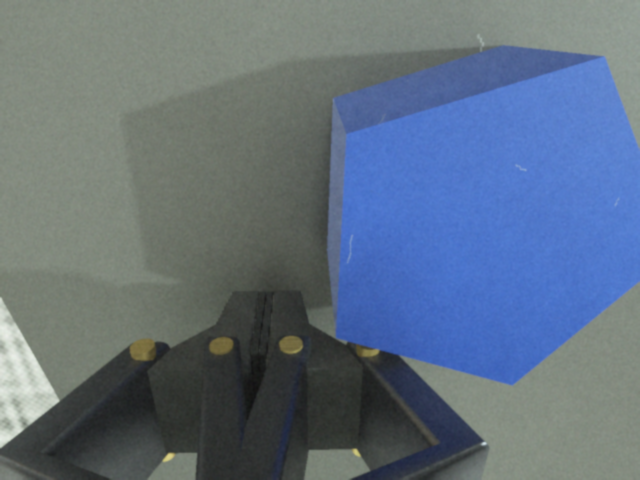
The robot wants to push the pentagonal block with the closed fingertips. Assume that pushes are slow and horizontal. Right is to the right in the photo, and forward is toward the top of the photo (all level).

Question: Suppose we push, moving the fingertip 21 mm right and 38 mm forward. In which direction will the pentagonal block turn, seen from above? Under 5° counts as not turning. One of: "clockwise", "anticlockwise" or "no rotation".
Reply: clockwise
